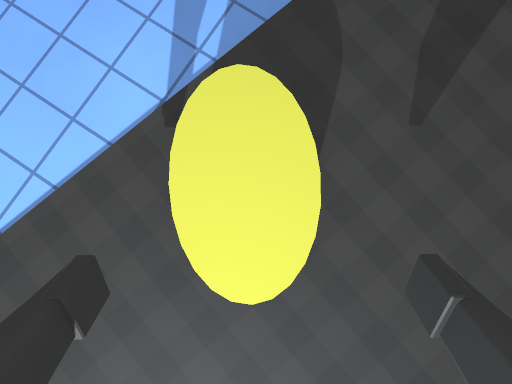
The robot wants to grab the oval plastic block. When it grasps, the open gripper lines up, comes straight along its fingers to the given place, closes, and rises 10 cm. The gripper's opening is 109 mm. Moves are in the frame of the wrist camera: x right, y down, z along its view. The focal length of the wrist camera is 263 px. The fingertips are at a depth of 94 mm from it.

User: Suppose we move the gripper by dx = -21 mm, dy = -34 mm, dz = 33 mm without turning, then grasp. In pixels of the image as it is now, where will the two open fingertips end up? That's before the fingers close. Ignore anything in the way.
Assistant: [99, 181] and [326, 181]

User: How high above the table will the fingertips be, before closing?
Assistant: 12 mm

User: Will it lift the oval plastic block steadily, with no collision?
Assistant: Yes.
